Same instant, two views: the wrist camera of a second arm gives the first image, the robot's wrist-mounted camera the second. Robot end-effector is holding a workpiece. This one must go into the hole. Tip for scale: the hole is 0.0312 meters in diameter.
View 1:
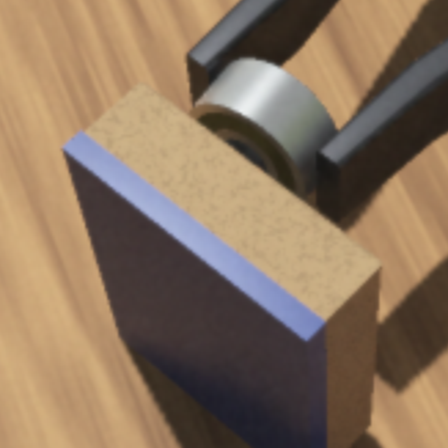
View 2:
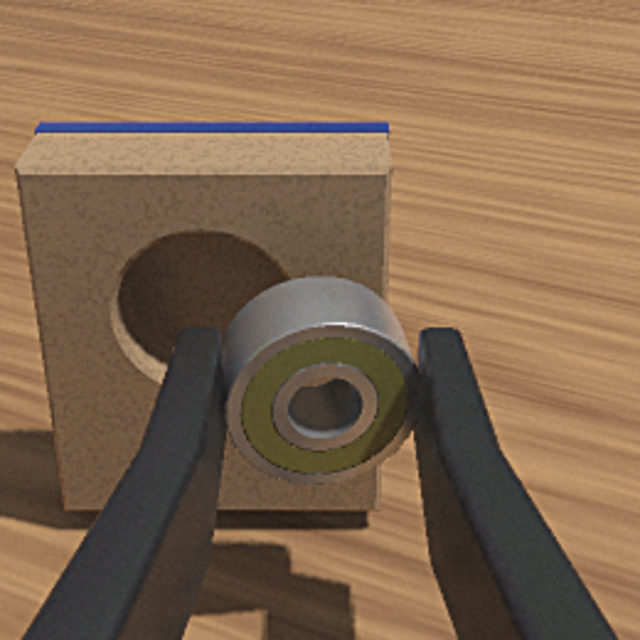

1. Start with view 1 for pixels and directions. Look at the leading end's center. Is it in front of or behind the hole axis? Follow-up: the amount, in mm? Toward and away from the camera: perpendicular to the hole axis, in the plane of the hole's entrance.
Behind, 8.8 mm

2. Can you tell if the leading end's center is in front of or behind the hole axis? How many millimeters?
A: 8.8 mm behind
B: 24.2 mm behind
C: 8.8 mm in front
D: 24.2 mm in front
A

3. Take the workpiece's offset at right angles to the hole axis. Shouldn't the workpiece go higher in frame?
No

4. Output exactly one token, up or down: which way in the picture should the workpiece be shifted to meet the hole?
down

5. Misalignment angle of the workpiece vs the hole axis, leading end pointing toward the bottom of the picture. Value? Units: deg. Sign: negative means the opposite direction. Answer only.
7

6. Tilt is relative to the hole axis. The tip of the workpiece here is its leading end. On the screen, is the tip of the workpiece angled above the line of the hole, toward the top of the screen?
No

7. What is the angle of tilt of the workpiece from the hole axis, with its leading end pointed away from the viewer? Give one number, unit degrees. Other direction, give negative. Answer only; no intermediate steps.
-6

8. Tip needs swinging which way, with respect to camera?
Away from the camera.

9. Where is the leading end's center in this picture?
(244, 160)

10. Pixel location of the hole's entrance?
(270, 246)

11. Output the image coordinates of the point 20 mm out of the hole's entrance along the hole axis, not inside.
(334, 184)

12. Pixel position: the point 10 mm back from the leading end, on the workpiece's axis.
(271, 128)

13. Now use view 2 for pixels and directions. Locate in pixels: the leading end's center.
(312, 357)

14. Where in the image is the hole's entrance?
(205, 315)

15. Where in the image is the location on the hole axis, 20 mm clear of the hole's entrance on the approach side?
(193, 378)

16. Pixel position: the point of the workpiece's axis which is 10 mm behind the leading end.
(321, 393)

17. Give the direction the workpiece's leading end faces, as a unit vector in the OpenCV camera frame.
[-0.15, -0.51, 0.85]

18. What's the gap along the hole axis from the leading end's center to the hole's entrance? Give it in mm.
12.3 mm

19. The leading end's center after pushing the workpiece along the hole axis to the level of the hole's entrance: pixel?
(312, 320)

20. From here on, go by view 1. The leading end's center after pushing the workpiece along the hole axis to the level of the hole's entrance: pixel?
(204, 197)
